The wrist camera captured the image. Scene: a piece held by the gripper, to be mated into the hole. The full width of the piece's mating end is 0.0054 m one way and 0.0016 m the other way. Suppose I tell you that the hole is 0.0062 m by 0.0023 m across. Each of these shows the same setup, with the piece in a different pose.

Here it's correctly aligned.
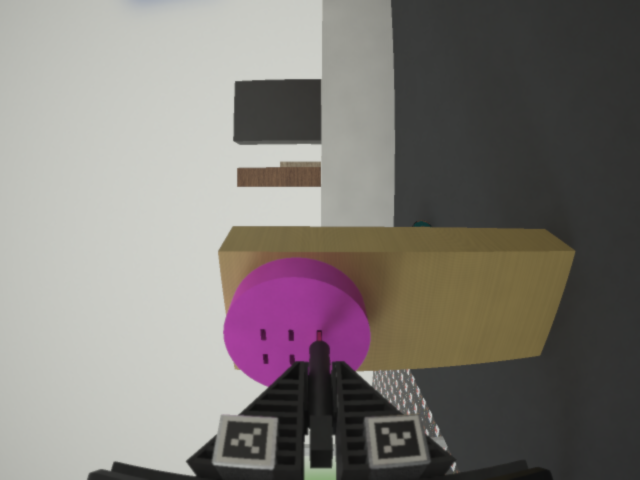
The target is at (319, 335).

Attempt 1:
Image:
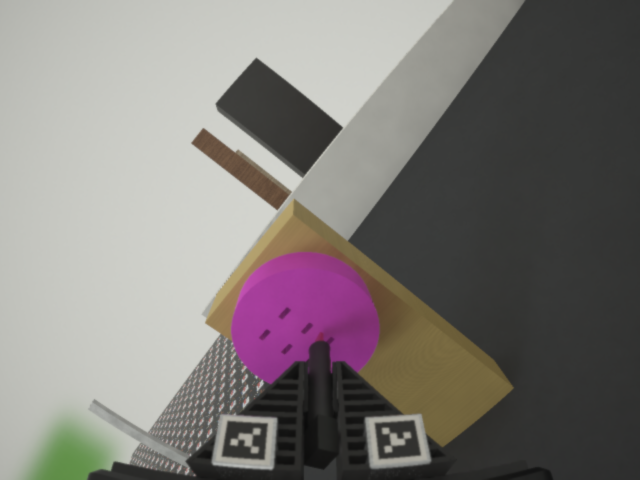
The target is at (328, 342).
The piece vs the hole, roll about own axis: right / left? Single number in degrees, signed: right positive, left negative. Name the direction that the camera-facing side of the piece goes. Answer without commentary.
-15

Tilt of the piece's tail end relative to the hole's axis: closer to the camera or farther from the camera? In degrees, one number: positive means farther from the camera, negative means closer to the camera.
3

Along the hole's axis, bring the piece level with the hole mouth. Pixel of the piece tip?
(319, 334)

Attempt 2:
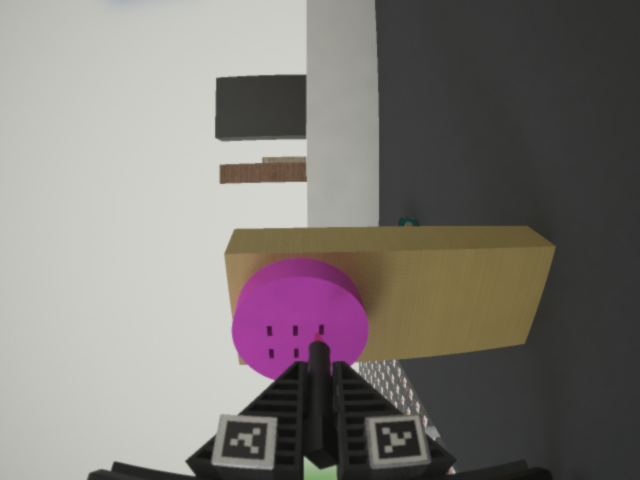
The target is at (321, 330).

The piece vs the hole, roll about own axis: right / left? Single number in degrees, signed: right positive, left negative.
-30

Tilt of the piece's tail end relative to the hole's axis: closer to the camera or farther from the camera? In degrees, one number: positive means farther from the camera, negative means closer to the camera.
-1

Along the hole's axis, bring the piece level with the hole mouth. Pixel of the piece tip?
(317, 320)

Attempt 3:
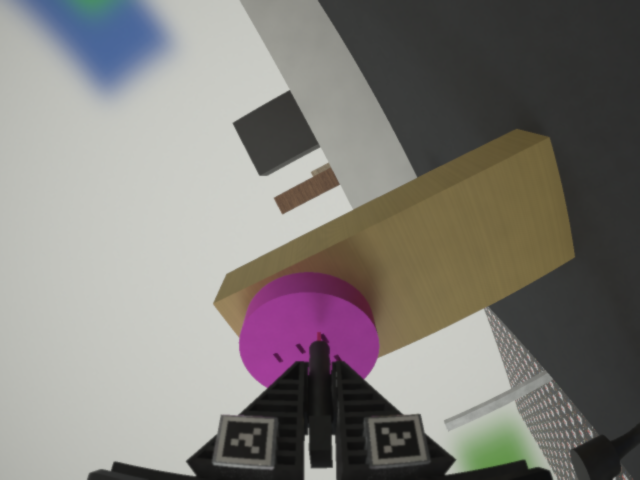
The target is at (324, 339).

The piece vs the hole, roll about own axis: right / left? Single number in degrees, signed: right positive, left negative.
26

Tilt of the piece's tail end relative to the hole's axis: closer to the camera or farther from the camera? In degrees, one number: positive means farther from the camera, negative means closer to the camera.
0

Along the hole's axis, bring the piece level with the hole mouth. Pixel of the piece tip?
(319, 330)

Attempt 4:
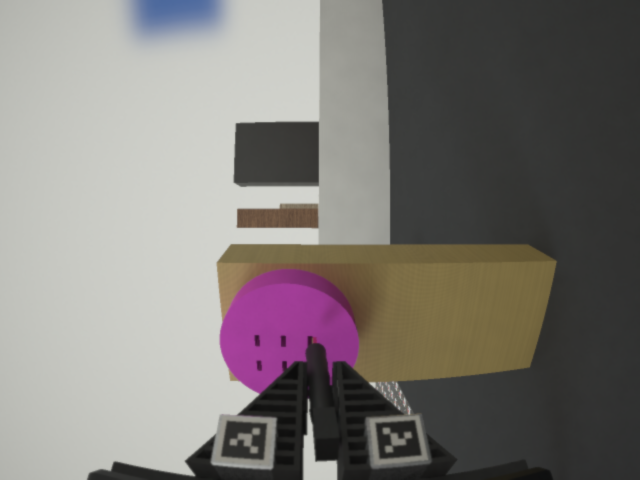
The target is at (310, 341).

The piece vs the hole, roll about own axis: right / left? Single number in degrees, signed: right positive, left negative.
0

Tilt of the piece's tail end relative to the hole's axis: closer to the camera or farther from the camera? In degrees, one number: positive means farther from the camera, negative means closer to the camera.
0

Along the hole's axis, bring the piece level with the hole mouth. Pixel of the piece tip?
(314, 334)

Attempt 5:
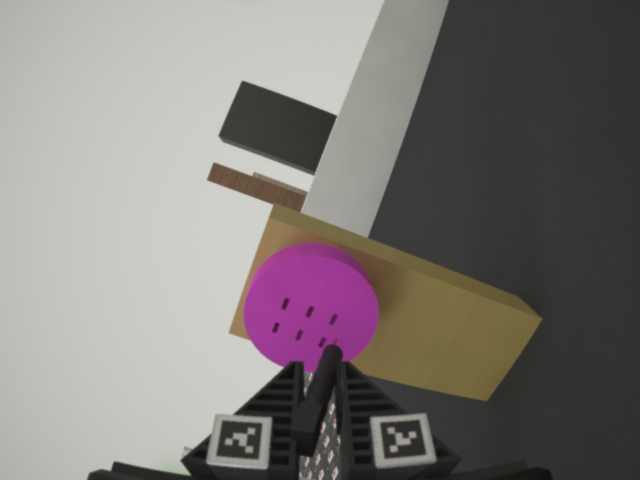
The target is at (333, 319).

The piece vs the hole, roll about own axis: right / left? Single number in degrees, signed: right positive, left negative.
-21

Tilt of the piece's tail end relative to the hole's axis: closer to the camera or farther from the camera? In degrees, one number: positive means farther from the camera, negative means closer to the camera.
-7

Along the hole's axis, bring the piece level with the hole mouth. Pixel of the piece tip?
(333, 322)

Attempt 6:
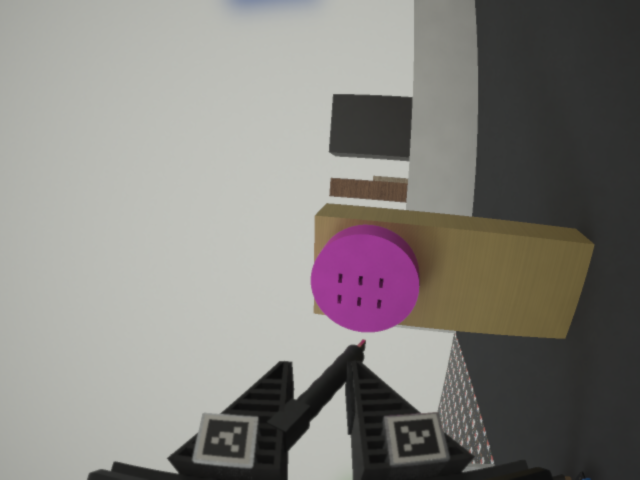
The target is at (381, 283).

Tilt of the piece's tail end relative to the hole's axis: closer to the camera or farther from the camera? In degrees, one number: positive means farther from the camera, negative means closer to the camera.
-1

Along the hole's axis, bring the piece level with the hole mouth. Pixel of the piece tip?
(379, 280)

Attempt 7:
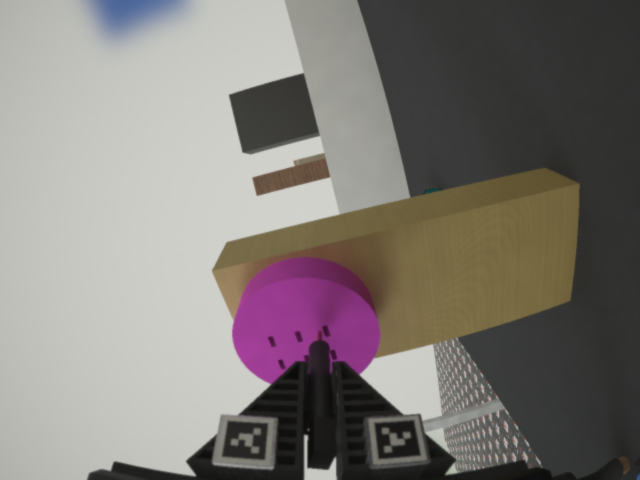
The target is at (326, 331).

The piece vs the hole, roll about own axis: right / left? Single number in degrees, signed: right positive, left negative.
27

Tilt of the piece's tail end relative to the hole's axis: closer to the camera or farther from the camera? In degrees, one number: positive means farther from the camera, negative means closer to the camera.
0

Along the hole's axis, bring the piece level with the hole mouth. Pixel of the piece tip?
(318, 335)
